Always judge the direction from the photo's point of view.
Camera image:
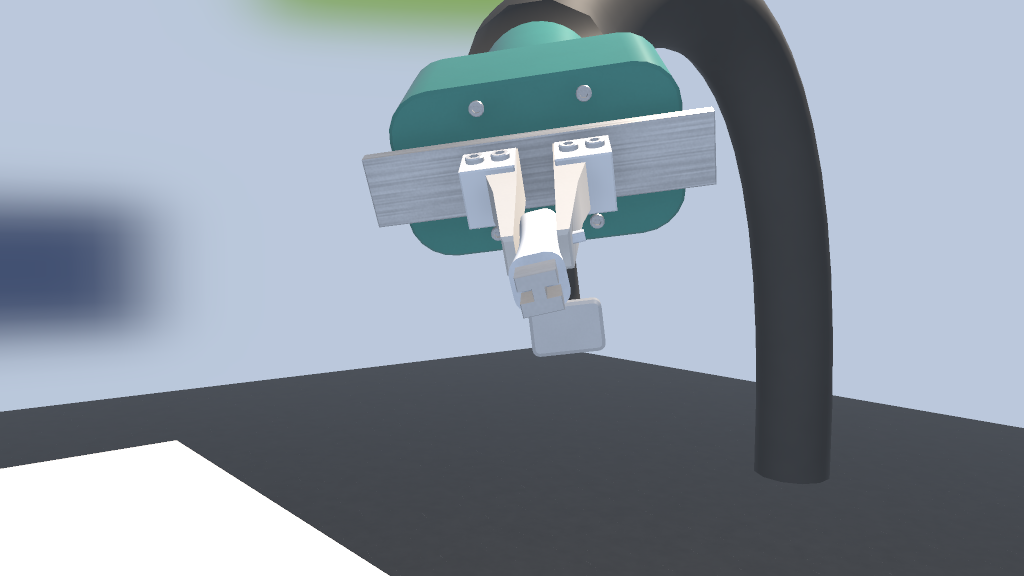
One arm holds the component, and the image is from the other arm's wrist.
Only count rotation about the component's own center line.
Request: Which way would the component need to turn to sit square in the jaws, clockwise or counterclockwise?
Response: clockwise

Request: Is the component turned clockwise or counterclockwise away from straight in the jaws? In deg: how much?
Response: counterclockwise, 6 deg
